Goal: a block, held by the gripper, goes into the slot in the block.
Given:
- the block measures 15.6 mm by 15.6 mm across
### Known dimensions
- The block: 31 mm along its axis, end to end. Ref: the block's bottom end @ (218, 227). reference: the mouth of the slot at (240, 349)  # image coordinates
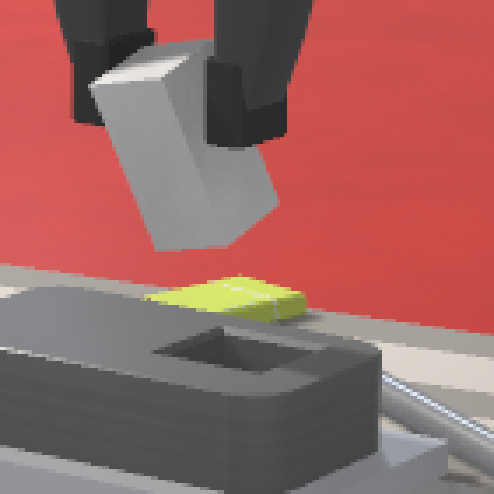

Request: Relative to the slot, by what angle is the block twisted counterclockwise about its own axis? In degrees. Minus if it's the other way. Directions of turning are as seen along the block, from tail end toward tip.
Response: -4

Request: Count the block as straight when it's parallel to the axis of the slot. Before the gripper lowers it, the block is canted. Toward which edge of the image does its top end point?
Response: Left

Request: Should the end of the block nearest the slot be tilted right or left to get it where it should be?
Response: left

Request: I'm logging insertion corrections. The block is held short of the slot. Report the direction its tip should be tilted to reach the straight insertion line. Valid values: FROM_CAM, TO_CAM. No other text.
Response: TO_CAM

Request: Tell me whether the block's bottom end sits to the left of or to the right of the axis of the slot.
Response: Left

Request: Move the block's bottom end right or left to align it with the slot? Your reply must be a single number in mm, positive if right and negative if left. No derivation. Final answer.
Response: 4.0

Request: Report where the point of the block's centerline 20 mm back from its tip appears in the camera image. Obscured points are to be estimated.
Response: (175, 120)

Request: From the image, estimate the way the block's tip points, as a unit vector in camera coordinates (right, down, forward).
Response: [0.28, 0.86, 0.43]

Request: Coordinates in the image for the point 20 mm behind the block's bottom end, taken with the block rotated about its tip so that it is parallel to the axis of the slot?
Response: (219, 110)

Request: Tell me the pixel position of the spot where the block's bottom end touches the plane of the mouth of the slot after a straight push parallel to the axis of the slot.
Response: (216, 347)
